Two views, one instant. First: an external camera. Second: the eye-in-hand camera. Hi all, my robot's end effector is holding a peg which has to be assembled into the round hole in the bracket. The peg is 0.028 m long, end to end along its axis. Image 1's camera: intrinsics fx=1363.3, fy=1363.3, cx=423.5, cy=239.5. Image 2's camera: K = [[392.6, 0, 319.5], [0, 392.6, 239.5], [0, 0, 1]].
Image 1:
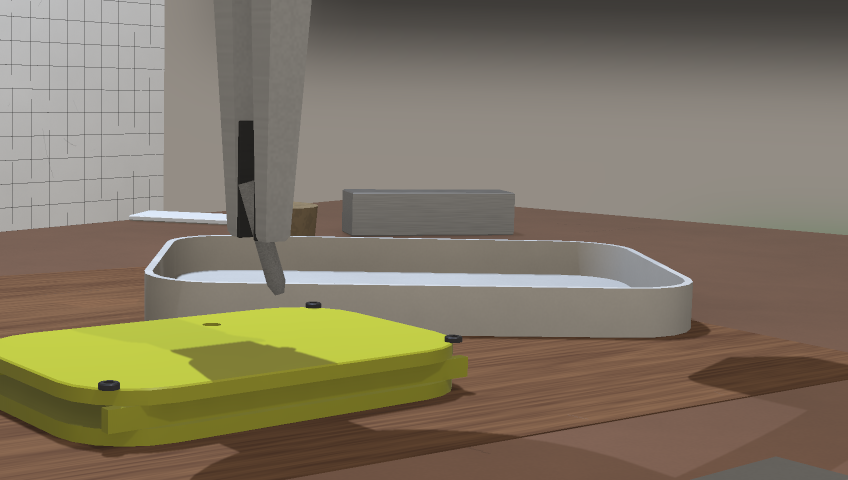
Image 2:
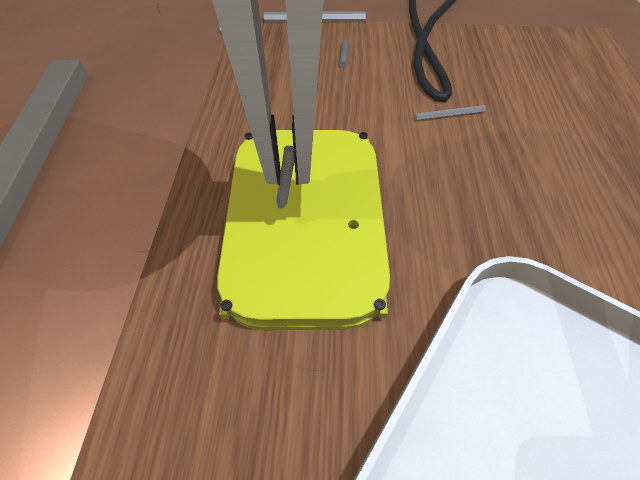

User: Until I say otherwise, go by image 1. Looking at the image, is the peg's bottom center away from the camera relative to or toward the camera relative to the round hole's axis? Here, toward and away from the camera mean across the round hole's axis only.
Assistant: Toward
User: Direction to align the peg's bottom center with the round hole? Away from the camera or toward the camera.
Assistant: Away
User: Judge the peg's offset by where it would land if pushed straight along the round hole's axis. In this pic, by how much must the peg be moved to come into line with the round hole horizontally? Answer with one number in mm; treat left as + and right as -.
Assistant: +17 mm
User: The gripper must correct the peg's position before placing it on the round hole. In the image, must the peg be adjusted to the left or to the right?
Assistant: To the left
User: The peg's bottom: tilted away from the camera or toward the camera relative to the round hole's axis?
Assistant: Toward
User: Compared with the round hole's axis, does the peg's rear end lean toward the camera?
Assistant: No
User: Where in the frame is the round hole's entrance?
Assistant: (211, 324)
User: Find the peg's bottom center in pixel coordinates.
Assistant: (279, 293)
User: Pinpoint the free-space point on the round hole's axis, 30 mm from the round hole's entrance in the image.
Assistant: (212, 211)
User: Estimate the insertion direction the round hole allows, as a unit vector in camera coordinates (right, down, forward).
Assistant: [-0.03, 0.99, 0.12]
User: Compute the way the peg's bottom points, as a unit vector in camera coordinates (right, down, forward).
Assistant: [0.26, 0.96, 0.10]
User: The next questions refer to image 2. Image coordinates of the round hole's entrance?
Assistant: (353, 224)
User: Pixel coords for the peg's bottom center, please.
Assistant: (280, 206)
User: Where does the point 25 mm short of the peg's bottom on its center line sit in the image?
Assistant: (289, 156)
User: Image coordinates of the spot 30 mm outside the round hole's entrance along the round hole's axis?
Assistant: (358, 179)
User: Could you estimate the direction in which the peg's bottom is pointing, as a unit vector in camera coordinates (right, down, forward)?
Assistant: [-0.19, 0.71, 0.68]
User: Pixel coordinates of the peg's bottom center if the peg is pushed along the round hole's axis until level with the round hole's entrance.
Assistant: (283, 224)
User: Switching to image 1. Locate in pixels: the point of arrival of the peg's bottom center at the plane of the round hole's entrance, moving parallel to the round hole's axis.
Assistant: (278, 344)
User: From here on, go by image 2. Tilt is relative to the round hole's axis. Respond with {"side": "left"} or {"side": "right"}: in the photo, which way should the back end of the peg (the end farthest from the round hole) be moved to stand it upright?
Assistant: {"side": "left"}
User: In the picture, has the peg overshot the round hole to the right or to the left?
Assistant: It has overshot to the left.
